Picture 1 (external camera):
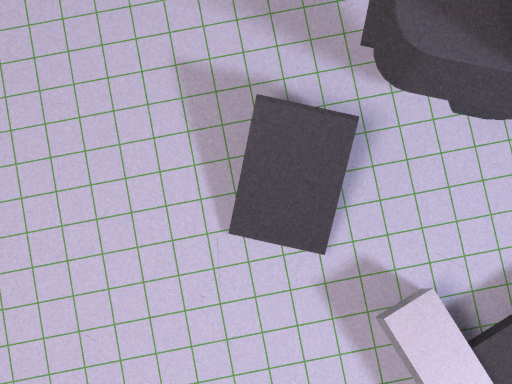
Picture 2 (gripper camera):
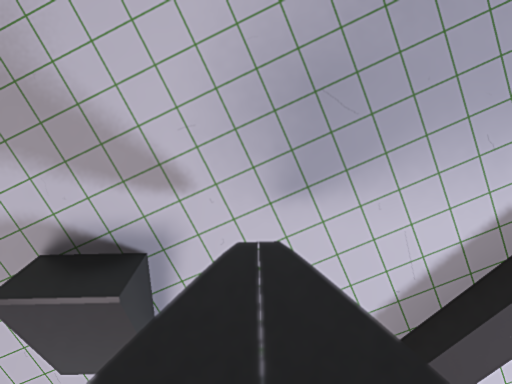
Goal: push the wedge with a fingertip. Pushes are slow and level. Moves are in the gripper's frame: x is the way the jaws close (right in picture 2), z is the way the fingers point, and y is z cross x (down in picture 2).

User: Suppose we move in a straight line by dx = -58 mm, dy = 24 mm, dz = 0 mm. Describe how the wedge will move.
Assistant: It slides, and turns counterclockwise by about 20° (seen from above).
